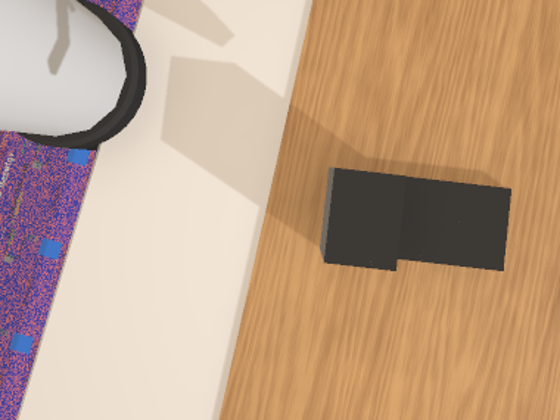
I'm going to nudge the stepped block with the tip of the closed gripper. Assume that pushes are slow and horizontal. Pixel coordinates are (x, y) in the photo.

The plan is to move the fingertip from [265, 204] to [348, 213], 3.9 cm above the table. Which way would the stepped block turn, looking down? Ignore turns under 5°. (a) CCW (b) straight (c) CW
b
